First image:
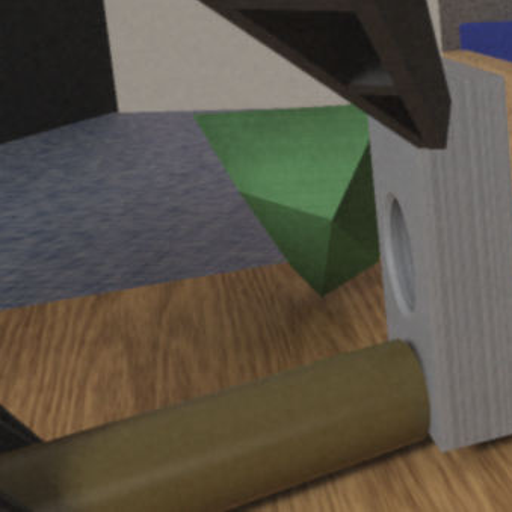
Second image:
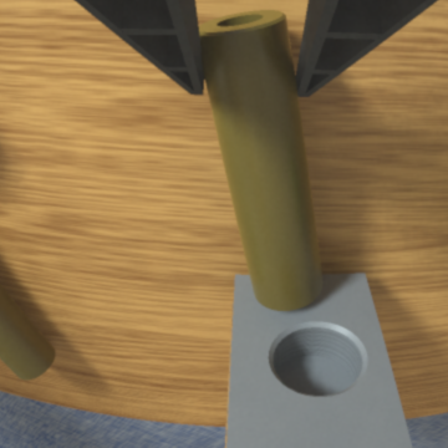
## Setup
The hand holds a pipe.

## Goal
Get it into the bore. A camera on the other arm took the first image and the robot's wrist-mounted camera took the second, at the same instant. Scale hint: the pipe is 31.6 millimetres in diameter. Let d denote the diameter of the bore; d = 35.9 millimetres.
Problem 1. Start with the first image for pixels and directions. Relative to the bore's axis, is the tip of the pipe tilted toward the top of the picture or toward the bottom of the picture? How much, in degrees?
4 deg up
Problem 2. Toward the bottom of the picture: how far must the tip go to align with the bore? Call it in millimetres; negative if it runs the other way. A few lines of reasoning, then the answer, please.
Tip at [407, 388], bore at [398, 255]
Gap along the axis ≈ 3.1 mm
Pushed straight in, it lands at [417, 386]
Its miss has a component of 132.1 px toward the bottom of the picture
Scale that way ≈ 3.27 px/mm
Offset = 132.1 / 3.27 = 40.4 mm
=> -40.4
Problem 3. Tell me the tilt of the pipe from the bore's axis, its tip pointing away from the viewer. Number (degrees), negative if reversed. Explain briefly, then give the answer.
If it were straight, the pipe would be seen about 79° from end-on
It's seen about 69° from end-on
Its tail end leans 79 - 69 = 10° toward the viewer, so its tip points away from the viewer
=> 10
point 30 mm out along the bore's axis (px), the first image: [299, 273]
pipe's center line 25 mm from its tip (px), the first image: [328, 414]
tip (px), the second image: [288, 286]
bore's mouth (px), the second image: [318, 357]
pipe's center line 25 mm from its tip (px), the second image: [280, 245]
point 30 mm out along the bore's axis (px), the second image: [327, 308]
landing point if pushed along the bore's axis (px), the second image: [287, 290]
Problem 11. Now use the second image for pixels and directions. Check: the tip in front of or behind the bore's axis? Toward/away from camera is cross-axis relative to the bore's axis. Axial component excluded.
behind
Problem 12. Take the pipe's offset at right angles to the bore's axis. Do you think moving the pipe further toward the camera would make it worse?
No
